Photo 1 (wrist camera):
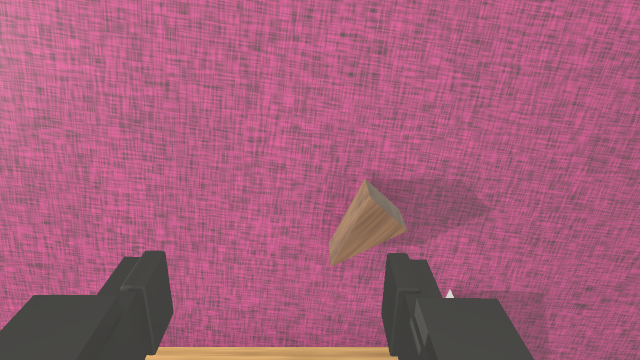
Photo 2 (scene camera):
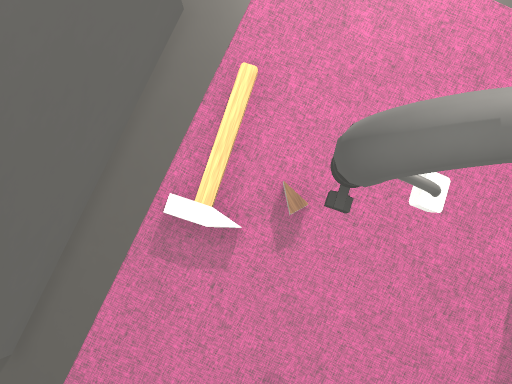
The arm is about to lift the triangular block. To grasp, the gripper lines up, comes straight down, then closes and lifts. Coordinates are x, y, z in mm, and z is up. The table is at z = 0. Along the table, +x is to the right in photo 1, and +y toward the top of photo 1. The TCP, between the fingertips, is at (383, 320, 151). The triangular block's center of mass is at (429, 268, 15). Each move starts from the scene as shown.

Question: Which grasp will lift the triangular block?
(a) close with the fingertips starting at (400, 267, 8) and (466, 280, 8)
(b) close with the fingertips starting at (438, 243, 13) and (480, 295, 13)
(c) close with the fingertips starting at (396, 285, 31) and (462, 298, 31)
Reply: (a)

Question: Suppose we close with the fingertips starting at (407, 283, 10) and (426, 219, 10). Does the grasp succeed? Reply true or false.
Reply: true

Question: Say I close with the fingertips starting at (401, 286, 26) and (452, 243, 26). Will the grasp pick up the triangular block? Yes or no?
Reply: Yes

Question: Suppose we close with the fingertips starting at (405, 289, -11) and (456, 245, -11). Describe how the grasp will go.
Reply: A finger hits the table on the way in.

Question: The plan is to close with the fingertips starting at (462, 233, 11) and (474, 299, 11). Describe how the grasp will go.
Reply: The fingers miss it, and close on air.
